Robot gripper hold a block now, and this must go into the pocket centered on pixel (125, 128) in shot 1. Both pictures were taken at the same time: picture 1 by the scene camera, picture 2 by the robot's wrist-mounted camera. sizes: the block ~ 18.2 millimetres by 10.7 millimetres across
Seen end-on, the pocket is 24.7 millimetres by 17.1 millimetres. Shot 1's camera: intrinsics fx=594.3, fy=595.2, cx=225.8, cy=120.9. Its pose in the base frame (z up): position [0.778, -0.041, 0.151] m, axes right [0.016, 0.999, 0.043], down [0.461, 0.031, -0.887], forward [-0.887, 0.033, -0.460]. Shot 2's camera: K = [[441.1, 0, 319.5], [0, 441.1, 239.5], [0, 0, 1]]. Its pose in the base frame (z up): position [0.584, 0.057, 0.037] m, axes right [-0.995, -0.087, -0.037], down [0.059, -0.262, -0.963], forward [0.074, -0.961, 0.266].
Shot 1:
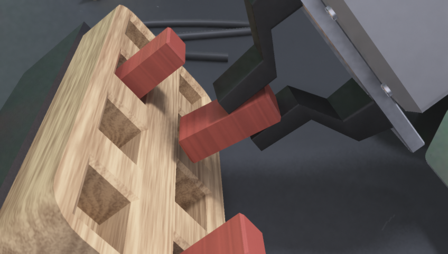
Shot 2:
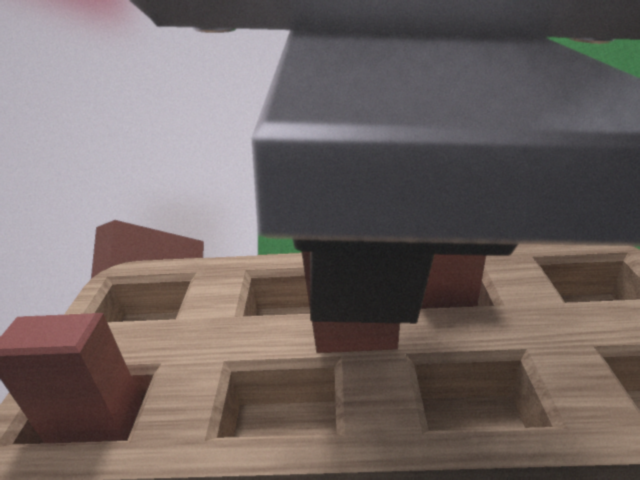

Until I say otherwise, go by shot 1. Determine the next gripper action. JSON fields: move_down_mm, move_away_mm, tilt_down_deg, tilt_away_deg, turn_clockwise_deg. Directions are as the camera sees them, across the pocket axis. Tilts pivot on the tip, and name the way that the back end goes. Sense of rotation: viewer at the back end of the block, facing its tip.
{"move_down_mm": -16.0, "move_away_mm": -24.9, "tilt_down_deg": -10, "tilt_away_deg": -3, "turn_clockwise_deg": 0}
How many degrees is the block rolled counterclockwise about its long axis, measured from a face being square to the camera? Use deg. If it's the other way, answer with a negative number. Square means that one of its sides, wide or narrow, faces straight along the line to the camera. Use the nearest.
+26
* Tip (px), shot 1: (185, 140)
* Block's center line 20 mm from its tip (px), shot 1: (232, 117)
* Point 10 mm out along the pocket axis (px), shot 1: (147, 111)
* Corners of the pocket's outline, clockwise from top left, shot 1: (111, 95), (145, 128), (140, 165), (102, 129)
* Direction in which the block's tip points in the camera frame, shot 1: [-0.88, 0.44, 0.19]
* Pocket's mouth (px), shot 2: (288, 289)
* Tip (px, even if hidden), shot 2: (355, 333)
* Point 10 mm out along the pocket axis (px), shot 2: (285, 261)
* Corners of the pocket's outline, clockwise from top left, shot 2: (250, 273), (331, 269), (332, 308), (241, 312)
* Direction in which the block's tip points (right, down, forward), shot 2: [0.08, 0.72, 0.69]
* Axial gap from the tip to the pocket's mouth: 5.6 mm
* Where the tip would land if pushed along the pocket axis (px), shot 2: (355, 350)
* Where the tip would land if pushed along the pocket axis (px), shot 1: (173, 149)
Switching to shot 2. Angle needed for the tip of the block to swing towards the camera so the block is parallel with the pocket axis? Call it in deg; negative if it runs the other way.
+10
